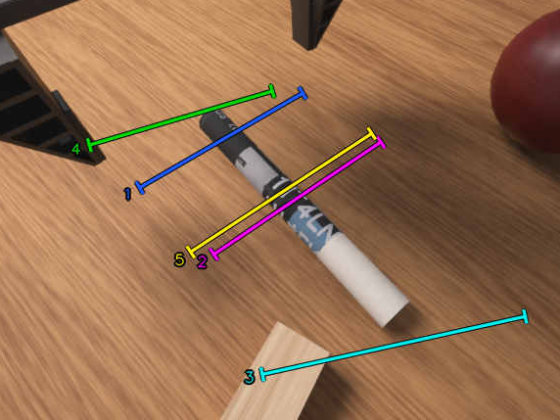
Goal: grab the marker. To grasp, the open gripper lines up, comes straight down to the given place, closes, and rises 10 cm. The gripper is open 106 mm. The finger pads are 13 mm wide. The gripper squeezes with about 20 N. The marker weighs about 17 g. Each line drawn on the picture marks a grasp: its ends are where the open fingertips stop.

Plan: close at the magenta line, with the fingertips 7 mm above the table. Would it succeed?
Yes.
